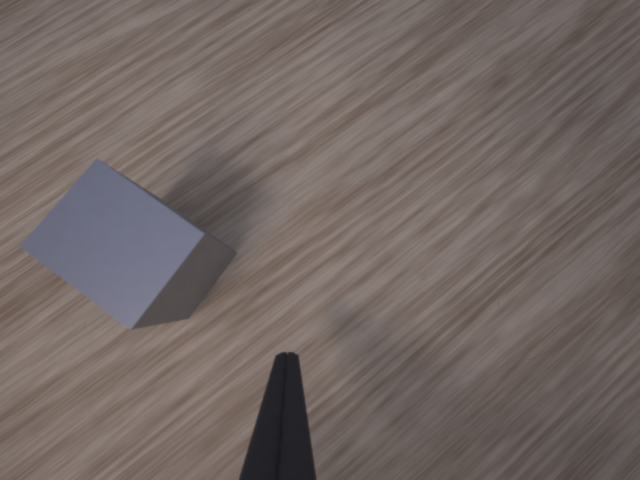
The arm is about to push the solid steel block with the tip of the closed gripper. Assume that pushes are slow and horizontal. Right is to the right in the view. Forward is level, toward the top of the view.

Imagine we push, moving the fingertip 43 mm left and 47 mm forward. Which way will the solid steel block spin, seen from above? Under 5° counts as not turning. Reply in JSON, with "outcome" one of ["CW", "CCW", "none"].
{"outcome": "CCW"}

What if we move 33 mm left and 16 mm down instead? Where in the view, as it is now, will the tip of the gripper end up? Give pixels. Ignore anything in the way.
(217, 351)

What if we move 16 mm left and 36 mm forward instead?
(250, 268)

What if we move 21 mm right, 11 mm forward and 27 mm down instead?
(335, 324)
